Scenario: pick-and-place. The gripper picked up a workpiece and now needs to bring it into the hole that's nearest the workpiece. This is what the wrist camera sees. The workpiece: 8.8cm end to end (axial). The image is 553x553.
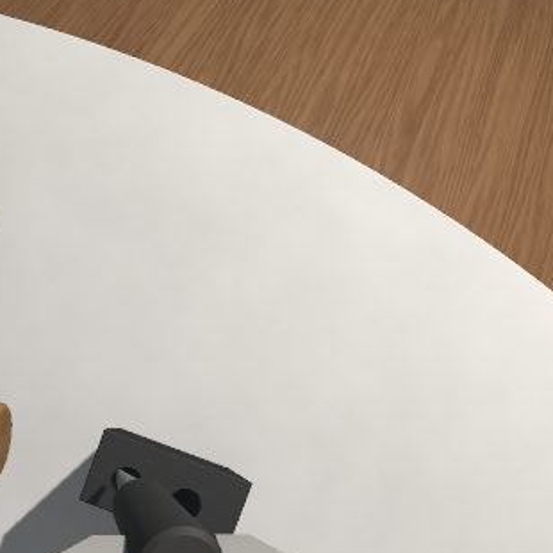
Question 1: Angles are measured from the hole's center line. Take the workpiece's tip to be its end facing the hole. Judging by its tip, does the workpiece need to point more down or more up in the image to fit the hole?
down

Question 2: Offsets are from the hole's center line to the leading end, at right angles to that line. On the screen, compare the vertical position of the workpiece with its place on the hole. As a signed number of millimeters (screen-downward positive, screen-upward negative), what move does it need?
+3.6 mm

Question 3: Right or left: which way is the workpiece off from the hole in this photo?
It's off to the left.

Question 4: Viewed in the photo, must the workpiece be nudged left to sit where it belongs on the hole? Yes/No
No

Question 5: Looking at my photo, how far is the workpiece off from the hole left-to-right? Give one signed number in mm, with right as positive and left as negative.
-1.4 mm

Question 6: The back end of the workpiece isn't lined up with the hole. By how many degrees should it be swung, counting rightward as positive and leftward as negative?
-9.8°

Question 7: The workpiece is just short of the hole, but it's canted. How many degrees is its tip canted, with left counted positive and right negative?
+9.8°
